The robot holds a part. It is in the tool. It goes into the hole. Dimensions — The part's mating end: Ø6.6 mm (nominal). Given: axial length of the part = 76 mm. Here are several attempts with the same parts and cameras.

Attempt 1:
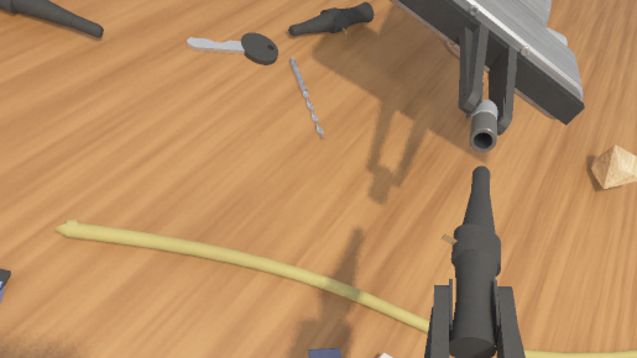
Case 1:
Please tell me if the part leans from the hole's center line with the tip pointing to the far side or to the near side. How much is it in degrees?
near side, 2°
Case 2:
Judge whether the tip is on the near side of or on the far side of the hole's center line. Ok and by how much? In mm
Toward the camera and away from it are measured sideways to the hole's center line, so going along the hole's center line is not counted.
near side, 4.9 mm
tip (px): (481, 171)
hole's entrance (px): (483, 140)

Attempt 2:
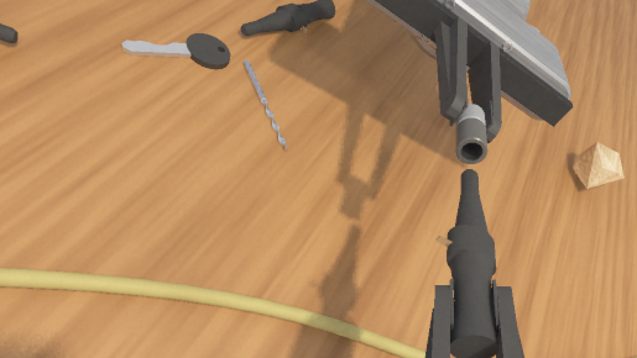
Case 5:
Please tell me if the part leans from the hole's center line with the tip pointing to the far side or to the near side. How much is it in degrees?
0°
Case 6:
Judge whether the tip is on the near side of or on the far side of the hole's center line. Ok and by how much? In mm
far side, 8.4 mm
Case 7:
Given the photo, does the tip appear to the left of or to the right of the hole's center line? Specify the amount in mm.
left, 1.3 mm
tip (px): (469, 174)
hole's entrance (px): (471, 151)
